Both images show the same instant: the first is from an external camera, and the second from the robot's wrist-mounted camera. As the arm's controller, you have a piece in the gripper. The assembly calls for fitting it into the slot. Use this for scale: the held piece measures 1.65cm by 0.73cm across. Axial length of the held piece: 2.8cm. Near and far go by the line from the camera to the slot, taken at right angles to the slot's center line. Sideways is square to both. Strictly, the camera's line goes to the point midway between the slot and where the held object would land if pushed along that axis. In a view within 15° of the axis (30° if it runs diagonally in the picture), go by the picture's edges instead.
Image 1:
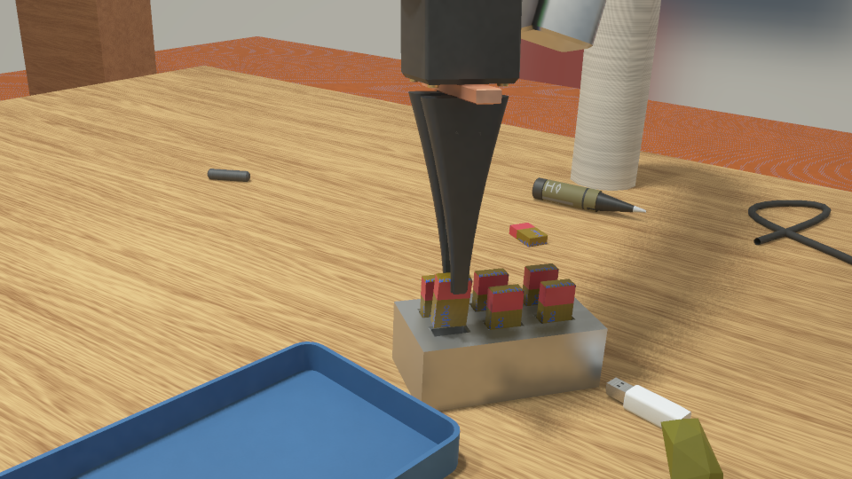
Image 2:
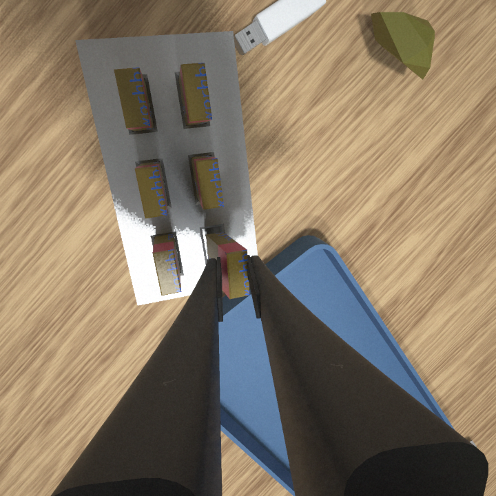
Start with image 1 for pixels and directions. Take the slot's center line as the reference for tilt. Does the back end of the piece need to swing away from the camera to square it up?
Yes

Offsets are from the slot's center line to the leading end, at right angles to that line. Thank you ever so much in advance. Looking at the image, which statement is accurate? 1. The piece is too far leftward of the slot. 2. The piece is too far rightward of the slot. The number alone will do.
1

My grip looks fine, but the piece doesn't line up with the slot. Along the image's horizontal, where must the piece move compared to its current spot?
To the right of it.

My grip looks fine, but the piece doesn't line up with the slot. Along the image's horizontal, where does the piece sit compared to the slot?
To the left of it.

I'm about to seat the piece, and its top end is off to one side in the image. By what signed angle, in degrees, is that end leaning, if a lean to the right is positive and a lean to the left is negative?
3°

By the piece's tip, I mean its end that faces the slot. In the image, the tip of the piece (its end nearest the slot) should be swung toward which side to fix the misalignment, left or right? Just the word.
right

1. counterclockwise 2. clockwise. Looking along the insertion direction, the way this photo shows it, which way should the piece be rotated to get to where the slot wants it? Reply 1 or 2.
1
